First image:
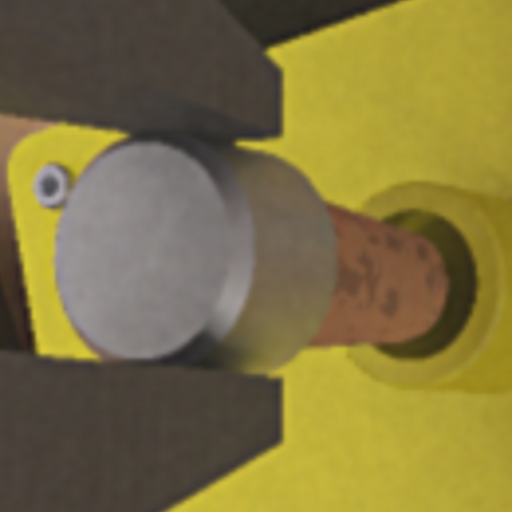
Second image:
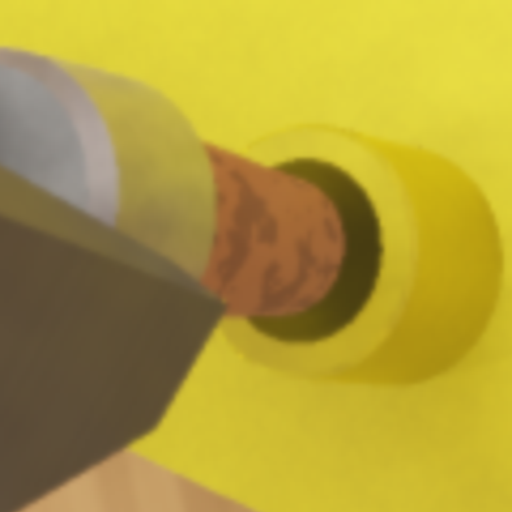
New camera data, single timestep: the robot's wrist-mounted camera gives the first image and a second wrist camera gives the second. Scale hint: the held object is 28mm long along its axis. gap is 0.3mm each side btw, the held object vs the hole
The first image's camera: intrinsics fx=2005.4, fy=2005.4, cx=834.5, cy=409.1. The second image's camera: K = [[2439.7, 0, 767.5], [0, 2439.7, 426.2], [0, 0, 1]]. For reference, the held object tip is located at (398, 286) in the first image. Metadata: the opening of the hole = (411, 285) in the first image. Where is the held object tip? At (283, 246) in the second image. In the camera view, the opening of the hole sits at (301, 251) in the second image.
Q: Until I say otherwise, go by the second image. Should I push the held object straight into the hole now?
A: Yes. It's lined up and straight, so push it straight in.
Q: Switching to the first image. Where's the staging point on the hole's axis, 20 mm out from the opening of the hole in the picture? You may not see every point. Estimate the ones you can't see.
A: (245, 262)
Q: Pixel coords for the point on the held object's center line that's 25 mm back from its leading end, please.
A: (178, 256)
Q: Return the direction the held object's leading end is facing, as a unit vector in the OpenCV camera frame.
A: [0.36, 0.02, 0.93]
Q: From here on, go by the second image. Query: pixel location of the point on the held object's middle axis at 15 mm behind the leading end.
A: (137, 222)
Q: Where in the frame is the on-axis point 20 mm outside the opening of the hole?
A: (103, 219)
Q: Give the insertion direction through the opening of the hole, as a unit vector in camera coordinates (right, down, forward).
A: [0.36, 0.02, 0.93]
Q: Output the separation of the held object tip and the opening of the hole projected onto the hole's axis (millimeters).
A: 2 mm
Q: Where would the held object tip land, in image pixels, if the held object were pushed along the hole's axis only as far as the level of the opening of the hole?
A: (299, 248)
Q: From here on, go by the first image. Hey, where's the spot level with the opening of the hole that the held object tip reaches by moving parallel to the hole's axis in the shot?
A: (411, 288)
